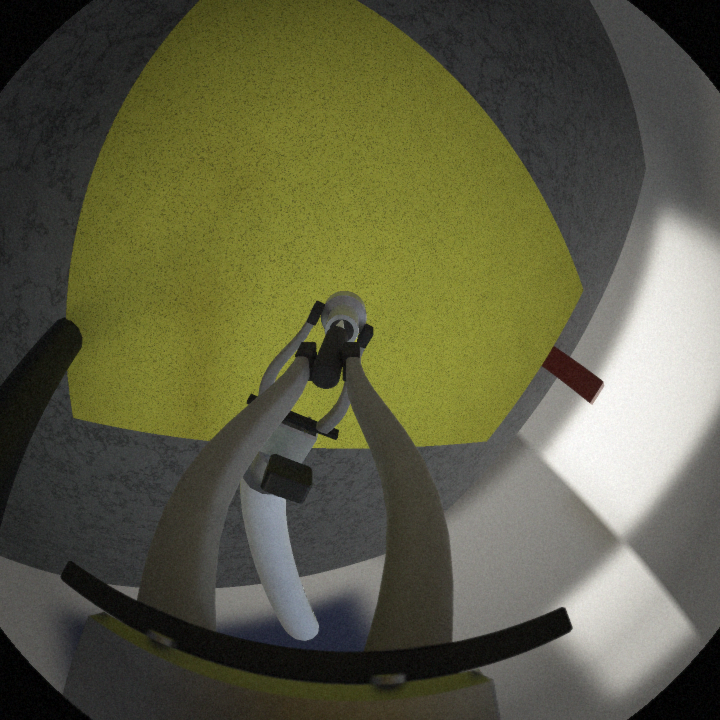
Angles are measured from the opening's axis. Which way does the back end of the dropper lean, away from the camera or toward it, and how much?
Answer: Away from the camera, 2 degrees.

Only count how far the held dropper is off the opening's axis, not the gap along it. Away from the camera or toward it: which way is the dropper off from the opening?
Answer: toward

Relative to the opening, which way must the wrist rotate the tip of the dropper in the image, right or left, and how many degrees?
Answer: Left, 3 degrees

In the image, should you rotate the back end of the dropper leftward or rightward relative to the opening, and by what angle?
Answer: Rightward, 3°
